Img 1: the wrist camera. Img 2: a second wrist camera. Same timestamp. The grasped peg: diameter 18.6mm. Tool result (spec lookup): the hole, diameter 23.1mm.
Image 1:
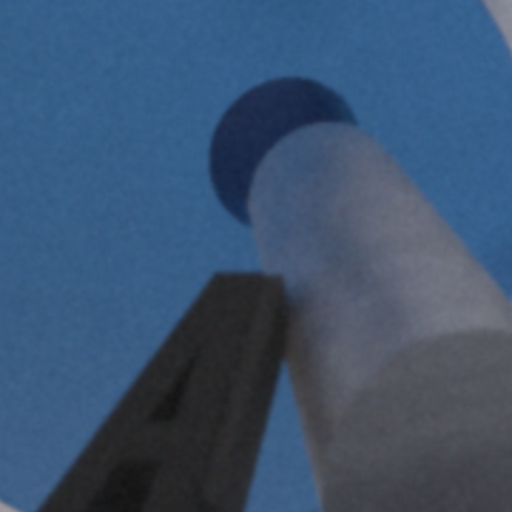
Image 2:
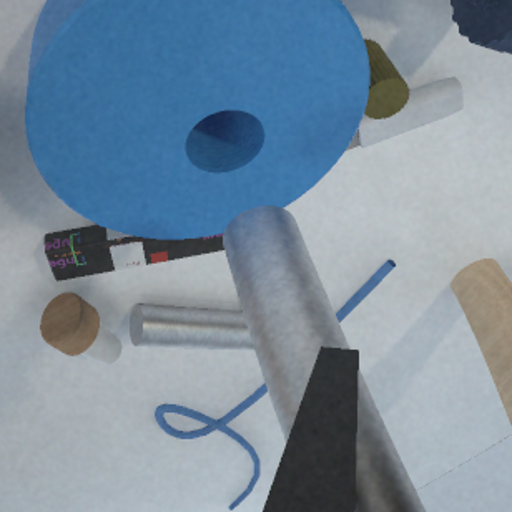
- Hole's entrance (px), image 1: (287, 154)
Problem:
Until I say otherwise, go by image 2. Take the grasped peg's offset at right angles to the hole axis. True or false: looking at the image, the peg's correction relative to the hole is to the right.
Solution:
False
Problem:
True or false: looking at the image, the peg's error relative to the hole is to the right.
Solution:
True
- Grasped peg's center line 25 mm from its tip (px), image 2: (288, 314)
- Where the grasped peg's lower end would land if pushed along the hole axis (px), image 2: (227, 138)
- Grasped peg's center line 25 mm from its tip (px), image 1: (352, 252)
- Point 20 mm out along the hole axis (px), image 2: (241, 192)
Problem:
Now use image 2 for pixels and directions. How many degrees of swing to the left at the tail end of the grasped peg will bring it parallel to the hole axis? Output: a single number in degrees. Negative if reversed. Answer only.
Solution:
0
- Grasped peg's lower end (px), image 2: (260, 234)
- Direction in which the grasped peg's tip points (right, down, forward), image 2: [-0.39, -0.64, 0.66]
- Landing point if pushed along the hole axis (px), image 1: (277, 151)
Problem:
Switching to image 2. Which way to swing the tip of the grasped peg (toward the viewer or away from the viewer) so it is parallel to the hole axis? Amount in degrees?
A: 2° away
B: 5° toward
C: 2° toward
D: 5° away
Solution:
B
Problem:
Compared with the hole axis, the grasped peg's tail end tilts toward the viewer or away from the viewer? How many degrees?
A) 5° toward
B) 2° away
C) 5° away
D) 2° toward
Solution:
A
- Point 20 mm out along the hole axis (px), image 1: (312, 178)
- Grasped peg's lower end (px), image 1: (325, 197)
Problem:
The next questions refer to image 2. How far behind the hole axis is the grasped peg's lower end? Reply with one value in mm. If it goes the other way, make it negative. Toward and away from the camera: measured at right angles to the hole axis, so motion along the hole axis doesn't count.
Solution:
-1
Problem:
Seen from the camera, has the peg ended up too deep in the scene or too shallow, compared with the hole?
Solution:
Too shallow
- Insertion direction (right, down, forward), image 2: [-0.40, -0.70, 0.59]
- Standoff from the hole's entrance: 36 mm
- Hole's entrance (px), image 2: (225, 142)
